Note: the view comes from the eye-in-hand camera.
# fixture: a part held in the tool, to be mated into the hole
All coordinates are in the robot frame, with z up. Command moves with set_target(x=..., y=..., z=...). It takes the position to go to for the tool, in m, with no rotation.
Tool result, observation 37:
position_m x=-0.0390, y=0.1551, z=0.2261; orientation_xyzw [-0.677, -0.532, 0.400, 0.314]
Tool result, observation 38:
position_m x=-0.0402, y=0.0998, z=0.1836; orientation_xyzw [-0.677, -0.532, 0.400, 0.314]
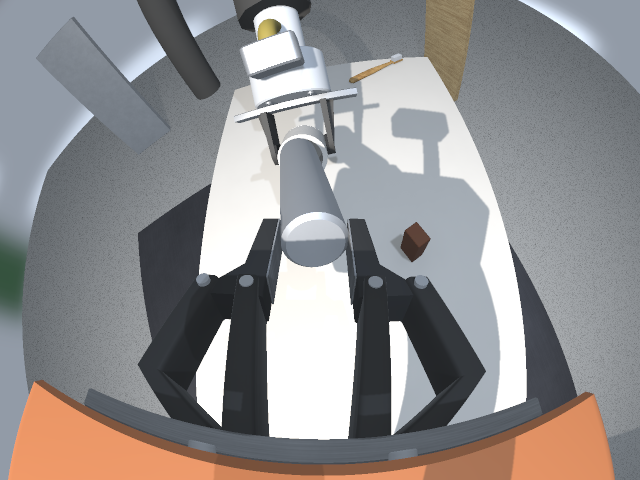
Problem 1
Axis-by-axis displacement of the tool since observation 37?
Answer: x=-0.0012, y=-0.0553, z=-0.0425
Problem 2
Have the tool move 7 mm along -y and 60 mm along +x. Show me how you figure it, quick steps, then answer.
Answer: Now at x=-0.0402, y=0.0998, z=0.1836
Move by x=0.0600, y=-0.0070, z=0.0000
x: -0.0402 + 0.0600 = 0.0198
y: 0.0998 - 0.0070 = 0.0928
z: 0.1836 + 0.0000 = 0.1836
=> set_target(x=0.0198, y=0.0928, z=0.1836)
